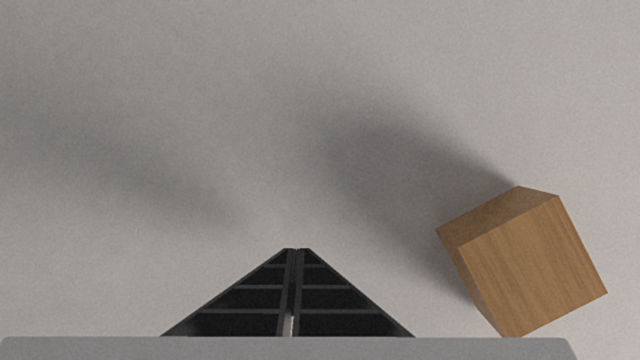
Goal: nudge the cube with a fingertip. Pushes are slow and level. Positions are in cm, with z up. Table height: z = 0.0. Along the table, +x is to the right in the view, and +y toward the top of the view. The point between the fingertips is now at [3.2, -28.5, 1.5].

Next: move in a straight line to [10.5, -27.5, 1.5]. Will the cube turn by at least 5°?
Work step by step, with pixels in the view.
The push goes from [297, 264] to [515, 236].
In the view, it goes mostly right.
The center of mass is at [513, 258].
The push's line passes above the center of mass.
Pushing right, above the center of mass, turns it clockwise.
Answer: Yes
